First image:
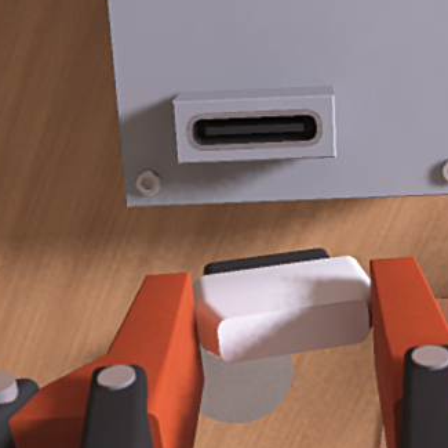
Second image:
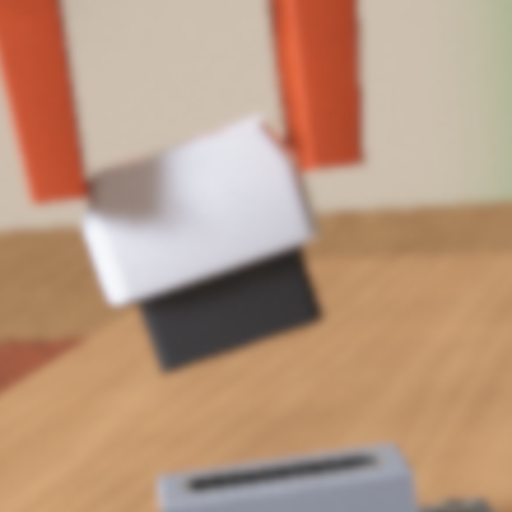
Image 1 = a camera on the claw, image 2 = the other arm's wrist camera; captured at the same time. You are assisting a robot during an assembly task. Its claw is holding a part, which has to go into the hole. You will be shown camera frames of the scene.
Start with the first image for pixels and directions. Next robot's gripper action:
Swing the part's back end 11° left and 2° toward the top of the picture, pivoting on its leading end. Roll it 2° clockwise, as seen from its back end. Move the part 3 mm left and 24 mm toward the top of the picture. Then slide it straight in.
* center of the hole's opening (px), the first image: [254, 130]
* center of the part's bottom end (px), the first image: [266, 266]
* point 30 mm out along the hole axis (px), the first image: [244, 163]
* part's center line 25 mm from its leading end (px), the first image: [290, 322]
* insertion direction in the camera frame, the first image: [0.03, -0.26, 0.97]
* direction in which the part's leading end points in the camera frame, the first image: [-0.16, -0.29, 0.94]
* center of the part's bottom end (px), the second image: [243, 345]
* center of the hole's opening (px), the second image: [283, 472]
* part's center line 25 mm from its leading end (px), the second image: [184, 170]
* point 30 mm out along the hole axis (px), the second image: [256, 236]
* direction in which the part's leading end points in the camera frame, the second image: [0.29, 0.93, 0.24]
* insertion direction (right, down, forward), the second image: [0.09, 0.96, 0.26]
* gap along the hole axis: 11 mm
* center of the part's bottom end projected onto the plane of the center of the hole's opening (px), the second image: [251, 421]
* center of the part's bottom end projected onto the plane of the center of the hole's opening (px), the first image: [268, 248]
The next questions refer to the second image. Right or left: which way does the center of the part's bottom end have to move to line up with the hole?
right
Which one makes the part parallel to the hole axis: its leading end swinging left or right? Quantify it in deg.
left, 11°
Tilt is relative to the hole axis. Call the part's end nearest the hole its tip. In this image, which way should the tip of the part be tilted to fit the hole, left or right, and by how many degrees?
Left, 11 degrees
